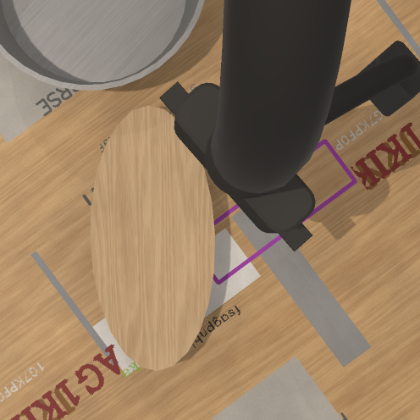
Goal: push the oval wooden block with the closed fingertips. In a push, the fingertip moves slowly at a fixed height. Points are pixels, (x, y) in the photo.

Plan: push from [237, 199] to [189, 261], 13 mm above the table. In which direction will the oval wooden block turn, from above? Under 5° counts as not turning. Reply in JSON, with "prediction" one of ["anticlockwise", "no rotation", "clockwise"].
{"prediction": "clockwise"}
